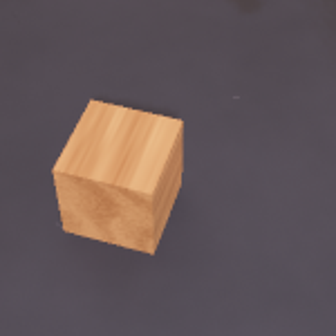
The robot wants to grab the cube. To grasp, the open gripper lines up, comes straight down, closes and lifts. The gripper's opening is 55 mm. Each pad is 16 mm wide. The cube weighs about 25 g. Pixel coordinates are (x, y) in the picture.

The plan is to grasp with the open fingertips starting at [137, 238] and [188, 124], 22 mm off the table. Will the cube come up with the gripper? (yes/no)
yes
